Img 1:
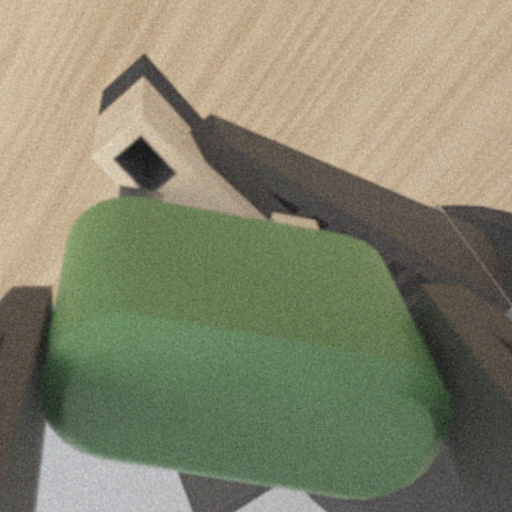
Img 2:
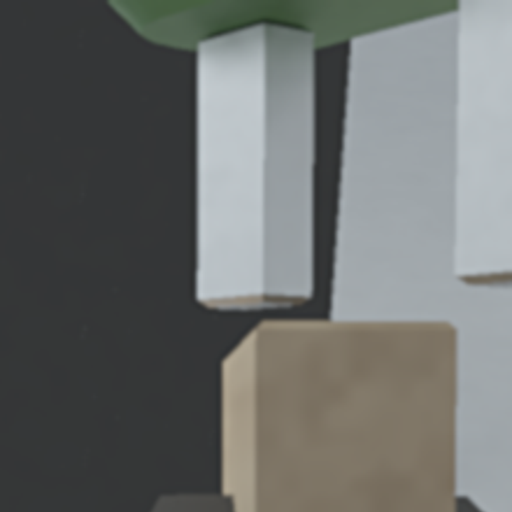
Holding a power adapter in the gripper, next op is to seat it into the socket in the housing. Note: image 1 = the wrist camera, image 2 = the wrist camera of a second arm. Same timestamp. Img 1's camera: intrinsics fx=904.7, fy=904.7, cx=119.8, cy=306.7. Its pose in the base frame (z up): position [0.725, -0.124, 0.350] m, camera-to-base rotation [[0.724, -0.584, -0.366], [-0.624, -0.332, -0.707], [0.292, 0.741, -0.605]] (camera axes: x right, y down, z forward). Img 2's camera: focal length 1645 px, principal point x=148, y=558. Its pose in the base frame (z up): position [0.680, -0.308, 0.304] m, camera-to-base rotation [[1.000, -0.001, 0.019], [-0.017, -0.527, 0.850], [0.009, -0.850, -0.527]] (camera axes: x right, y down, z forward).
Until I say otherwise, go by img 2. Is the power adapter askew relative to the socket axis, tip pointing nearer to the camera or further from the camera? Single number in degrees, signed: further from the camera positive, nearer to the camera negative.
1
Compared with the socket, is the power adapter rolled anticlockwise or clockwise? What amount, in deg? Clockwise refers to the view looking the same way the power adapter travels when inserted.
37 deg anticlockwise
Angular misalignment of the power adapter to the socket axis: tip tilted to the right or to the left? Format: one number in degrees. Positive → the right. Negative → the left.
0
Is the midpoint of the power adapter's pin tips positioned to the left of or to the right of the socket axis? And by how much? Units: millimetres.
3.3 mm right
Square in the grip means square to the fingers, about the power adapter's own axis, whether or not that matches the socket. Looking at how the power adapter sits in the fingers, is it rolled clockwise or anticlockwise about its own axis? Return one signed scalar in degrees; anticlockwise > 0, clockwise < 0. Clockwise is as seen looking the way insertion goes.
-12
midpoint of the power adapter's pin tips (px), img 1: x=214, y=213
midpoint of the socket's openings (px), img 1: x=195, y=219
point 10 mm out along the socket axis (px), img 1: x=198, y=250
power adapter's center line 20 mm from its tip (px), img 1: x=225, y=282
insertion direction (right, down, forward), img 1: [0.03, -0.50, 0.86]
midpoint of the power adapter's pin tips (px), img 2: x=377, y=295
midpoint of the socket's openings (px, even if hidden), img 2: x=319, y=342
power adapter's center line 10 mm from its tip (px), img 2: x=379, y=120
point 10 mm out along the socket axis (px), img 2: x=321, y=167
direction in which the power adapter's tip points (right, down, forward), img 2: [0.00, 1.00, 0.09]
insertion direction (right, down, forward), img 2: [0.00, 1.00, 0.07]
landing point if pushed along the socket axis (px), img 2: x=376, y=341
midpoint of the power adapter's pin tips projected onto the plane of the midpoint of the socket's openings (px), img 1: x=213, y=206
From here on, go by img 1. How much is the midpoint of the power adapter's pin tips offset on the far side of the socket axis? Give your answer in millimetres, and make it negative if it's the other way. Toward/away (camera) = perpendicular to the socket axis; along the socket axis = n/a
-1.7
